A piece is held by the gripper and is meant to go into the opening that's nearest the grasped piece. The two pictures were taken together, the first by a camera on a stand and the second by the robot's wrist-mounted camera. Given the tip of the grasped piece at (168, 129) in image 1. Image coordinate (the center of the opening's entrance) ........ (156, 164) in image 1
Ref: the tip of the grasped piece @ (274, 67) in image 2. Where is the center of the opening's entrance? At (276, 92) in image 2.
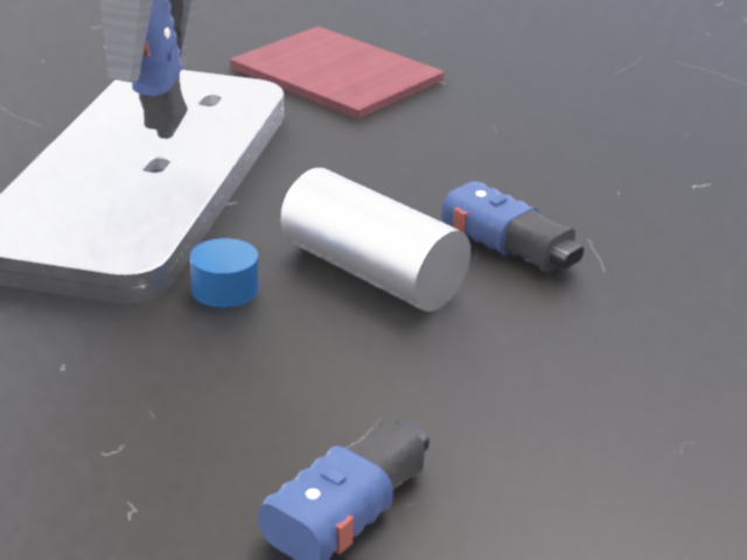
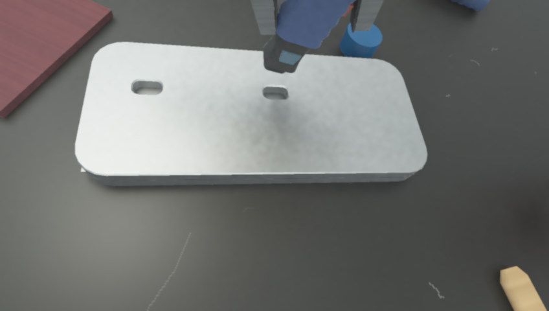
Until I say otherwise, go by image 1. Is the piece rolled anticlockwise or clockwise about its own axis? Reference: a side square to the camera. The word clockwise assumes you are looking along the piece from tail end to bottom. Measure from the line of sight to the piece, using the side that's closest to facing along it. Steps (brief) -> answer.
Across its bottom, its midline runs from (161, 129) to (176, 130)
Square to the camera, that would run from (160, 131) to (176, 128)
So it's rolled about 28° clockwise
Answer: Clockwise

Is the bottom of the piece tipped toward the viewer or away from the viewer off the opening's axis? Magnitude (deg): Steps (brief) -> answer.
If it were straight, the piece would be seen about 65° from end-on
It's seen about 53° from end-on
Its tail end leans 65 - 53 = 12° toward the viewer, so its bottom points away from the viewer
Answer: Away, 12°

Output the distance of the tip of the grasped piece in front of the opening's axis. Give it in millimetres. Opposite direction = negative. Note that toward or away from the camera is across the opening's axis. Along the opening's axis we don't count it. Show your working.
Image 1: bottom at (168, 129), opening at (156, 164)
Image 2: bottom at (274, 67), opening at (276, 92)
Let g be the gap along the axis, d the offset away from image 1's camera, and s the offset to the right in image 1
s ≈ 4.4 mm
In image 1 it looks 10.5 mm out along the axis: 0.89 g + 0.45 d = 10.5
In image 2 it looks 9.2 mm out along the axis: 0.64 g - 0.5 d + 0.58 s = 9.2
Solving: g = 11.2 mm, d = 1.1 mm
Answer: -1.1

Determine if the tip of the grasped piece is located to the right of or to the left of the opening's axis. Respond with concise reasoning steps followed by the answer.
Bottom at (168, 129), opening at (156, 164)
Gap along the axis ≈ 11.2 mm
Pushed straight in, it lands at (170, 162)
Its miss has a component of 14.1 px to the right
Scale that way ≈ 3.21 px/mm
Offset = 14.1 / 3.21 = 4.4 mm
Answer: Right

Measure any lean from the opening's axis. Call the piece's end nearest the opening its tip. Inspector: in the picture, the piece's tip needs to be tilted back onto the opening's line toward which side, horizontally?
Left

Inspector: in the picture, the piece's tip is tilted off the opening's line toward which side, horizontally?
Right

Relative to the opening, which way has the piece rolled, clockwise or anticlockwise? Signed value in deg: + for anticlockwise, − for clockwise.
-2
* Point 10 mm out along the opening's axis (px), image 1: (154, 135)
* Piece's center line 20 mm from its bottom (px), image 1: (157, 77)
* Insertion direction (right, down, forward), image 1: [-0.03, 0.85, 0.53]
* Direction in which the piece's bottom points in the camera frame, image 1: [0.06, 0.71, 0.70]
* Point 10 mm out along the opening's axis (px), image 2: (280, 76)
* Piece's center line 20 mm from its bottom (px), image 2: (297, 31)
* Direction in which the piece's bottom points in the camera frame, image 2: [-0.41, 0.39, 0.82]
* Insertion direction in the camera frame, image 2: [-0.18, 0.45, 0.87]
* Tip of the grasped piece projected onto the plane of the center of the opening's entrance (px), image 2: (269, 85)

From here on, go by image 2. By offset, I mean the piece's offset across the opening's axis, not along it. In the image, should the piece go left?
No
